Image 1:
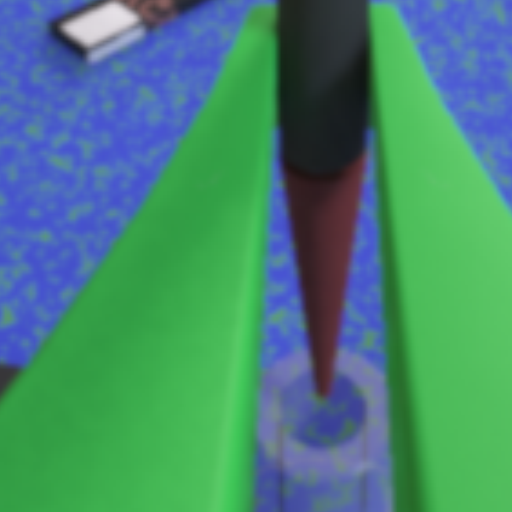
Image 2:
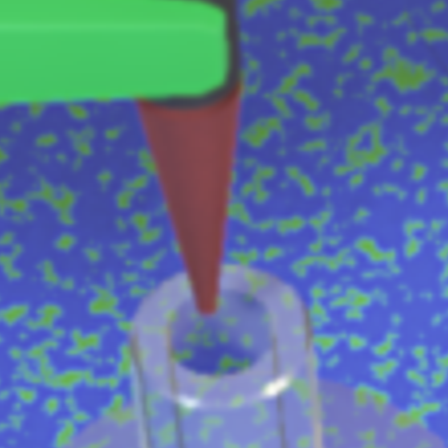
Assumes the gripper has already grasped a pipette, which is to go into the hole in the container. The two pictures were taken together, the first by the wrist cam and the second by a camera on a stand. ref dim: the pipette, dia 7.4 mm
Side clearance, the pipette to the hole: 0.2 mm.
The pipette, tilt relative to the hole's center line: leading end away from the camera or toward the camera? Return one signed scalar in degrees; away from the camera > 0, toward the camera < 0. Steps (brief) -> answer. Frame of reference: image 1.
If it were straight, the pipette would be seen about 42° from end-on
It's seen about 43° from end-on
Its tail end leans 43 - 42 = 1° away from the camera, so its leading end points toward the camera
Answer: -1

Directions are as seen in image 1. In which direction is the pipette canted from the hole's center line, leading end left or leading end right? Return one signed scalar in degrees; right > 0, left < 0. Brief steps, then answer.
Leading end at [323, 391]
30 mm back along its center line: [323, 92]
If it were straight, that would be at [323, 96]
The difference has a component of 0.5 px left
At about 12.5 px/mm, that's 0.5 / 12.5 = 0.0 mm
Its tail end leans asin(0.0 / 30) = 0° that way
Answer: 0

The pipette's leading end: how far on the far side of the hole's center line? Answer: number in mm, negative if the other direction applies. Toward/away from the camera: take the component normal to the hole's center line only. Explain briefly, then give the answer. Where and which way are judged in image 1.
Image 1: leading end at [323, 391], hole at [322, 407]
Image 2: leading end at [207, 308], hole at [220, 332]
Let g be the gap along the axis, d the offset away from image 1's camera, and s the offset to the right in image 1
s ≈ 0.0 mm
In image 1 it looks 1.2 mm out along the axis: 0.66 g + 0.75 d = 1.2
In image 2 it looks -0.7 mm across the axis (right is positive): 0.96 d - 0.27 s = -0.7
Solving: g = 2.6 mm, d = -0.7 mm
Answer: -0.7
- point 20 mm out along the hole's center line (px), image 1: [322, 220]
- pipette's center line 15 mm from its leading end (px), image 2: [195, 170]
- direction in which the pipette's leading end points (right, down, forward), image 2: [-0.02, 0.67, 0.74]
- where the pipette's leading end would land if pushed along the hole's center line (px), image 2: [209, 331]
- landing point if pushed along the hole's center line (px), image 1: [323, 415]
